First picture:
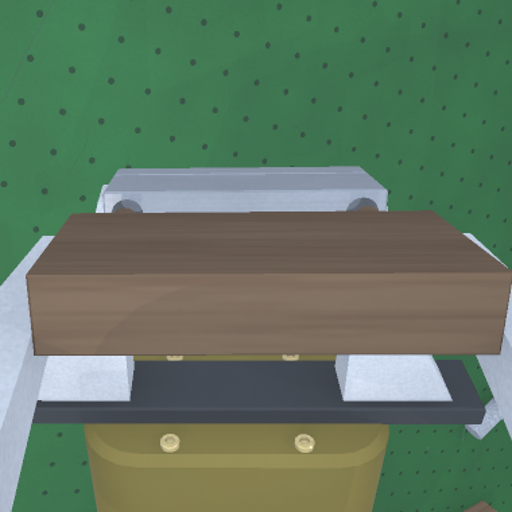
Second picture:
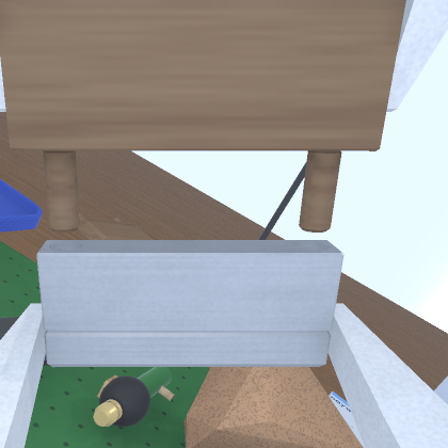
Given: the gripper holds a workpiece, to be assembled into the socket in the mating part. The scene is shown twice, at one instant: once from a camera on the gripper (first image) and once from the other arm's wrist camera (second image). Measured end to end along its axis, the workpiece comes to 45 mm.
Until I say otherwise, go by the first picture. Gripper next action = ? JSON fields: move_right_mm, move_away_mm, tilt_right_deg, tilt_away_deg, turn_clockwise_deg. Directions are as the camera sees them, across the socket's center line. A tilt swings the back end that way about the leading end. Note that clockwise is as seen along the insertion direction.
{"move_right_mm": 0.1, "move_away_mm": -0.3, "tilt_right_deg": 0, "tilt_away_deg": 0, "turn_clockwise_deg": 0}
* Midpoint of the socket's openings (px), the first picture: (244, 214)
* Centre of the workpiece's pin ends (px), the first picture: (245, 220)
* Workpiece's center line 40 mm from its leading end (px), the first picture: (263, 302)
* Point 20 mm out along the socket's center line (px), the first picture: (250, 246)
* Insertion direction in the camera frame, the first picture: [0.03, -0.33, 0.94]
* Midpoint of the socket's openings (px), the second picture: (188, 245)
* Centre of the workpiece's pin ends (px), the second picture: (189, 229)
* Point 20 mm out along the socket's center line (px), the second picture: (192, 132)
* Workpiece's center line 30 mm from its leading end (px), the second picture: (195, 45)
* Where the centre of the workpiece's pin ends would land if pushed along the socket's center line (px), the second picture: (188, 246)
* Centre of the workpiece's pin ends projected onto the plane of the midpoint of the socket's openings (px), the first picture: (244, 215)
